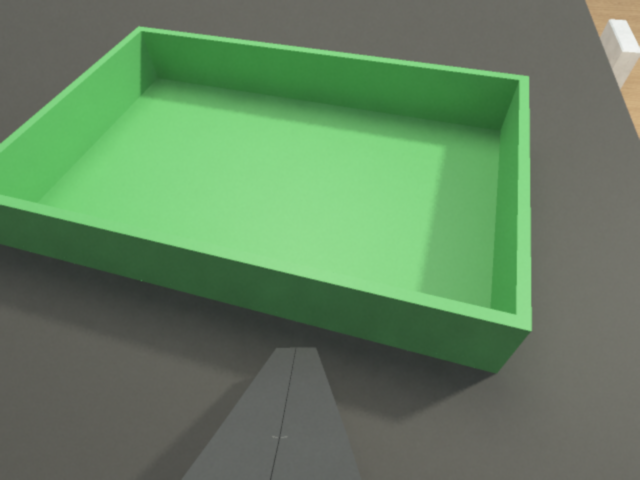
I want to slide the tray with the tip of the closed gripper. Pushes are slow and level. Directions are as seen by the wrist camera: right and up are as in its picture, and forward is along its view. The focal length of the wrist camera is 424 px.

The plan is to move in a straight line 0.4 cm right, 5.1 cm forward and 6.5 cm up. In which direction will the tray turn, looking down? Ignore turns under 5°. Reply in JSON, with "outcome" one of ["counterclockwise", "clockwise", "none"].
{"outcome": "counterclockwise"}

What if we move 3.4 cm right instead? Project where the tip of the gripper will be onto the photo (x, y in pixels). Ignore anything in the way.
(403, 361)

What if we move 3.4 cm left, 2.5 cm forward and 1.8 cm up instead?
(211, 295)
